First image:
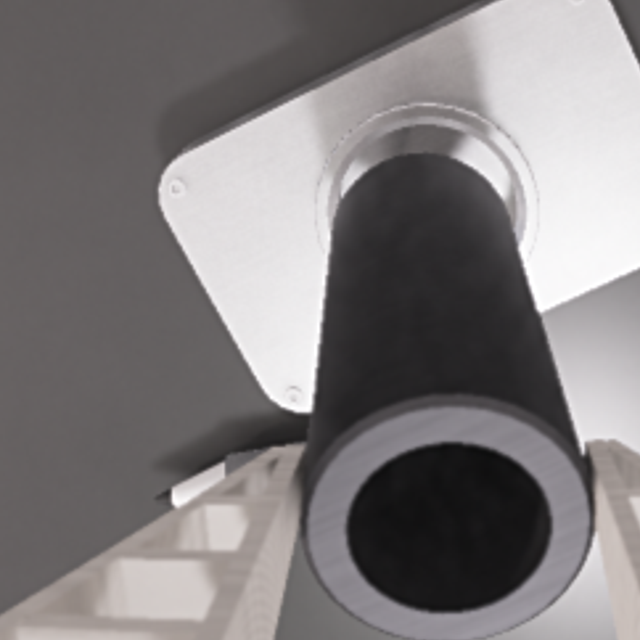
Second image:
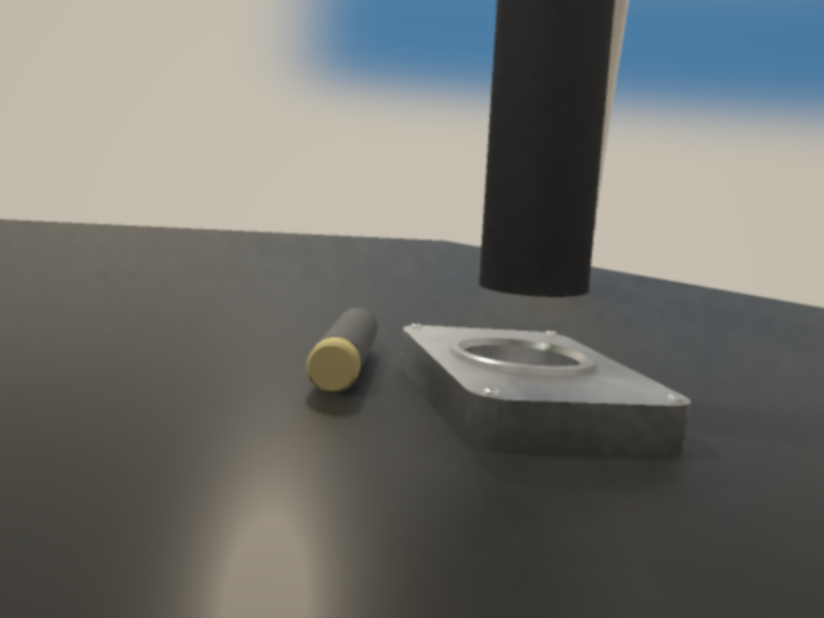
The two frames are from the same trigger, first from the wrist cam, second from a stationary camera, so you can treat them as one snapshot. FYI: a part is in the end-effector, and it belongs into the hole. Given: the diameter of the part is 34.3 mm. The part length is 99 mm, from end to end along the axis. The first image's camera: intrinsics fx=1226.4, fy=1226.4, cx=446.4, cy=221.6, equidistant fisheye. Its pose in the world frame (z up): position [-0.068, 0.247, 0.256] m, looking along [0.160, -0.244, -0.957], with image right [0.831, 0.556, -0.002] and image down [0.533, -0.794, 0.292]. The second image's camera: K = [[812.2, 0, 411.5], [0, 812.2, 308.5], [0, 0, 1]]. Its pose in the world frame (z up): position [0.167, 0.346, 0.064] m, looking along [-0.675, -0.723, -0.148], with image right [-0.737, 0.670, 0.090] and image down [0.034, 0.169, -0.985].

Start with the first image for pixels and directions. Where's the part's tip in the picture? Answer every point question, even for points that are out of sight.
[421, 240]
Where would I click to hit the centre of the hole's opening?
[426, 214]
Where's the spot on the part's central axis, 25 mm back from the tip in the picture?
[426, 289]
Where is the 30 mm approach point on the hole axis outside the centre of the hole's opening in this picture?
[423, 262]
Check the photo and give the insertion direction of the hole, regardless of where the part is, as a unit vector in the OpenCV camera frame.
[0.00, -0.29, 0.96]
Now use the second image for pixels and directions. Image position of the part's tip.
[533, 287]
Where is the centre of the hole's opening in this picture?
[522, 351]
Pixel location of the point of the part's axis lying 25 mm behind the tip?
[539, 207]
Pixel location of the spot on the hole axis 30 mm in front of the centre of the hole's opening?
[532, 257]
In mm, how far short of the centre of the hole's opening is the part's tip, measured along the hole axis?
20.6 mm
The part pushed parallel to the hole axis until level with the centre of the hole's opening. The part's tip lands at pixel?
[526, 351]
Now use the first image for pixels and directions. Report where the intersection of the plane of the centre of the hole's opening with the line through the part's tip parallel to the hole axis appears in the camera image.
[423, 209]
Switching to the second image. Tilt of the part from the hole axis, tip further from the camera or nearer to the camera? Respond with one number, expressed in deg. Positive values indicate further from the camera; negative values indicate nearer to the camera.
3
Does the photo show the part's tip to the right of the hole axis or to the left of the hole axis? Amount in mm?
1.2 mm right
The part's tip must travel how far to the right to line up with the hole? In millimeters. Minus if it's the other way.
-1.2
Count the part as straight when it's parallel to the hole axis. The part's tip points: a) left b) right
b
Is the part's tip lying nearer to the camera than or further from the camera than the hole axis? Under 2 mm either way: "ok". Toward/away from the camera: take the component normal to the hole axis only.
ok
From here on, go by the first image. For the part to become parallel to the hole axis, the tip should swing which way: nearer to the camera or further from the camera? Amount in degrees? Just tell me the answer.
2° further
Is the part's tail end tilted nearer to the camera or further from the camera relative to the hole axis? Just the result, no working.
Further
